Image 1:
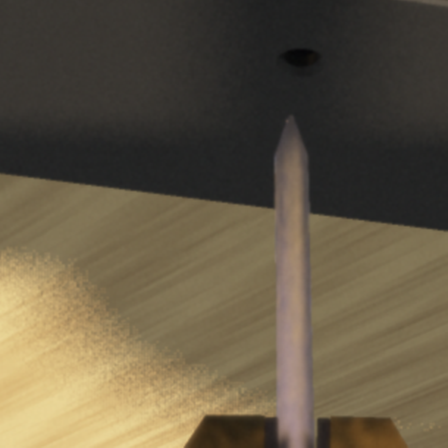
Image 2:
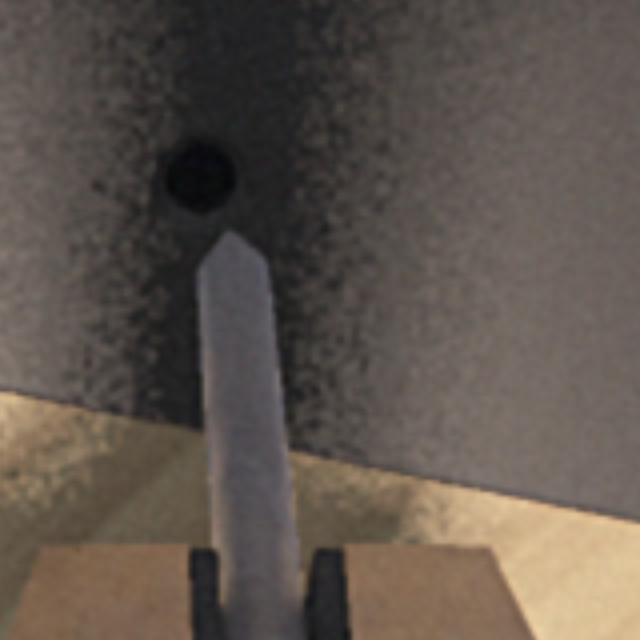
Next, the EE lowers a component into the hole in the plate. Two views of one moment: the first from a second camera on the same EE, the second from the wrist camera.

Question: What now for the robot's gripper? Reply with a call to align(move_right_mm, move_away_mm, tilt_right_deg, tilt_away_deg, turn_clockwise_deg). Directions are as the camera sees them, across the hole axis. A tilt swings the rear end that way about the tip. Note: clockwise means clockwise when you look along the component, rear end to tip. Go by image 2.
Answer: align(-0.8, -0.1, 2, -1, 0)
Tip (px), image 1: (290, 116)
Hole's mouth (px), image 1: (300, 62)
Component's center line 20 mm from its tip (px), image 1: (293, 320)
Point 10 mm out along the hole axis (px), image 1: (299, 156)
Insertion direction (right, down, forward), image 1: [0.02, -0.79, 0.61]
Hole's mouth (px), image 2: (202, 184)
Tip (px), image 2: (229, 235)
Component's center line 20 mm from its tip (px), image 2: (247, 457)
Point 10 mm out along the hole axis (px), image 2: (216, 275)
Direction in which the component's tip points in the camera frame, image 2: [0.03, -0.58, 0.81]
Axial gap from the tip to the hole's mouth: 5.8 mm
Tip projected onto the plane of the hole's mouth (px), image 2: (221, 184)
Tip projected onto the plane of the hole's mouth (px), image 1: (292, 62)
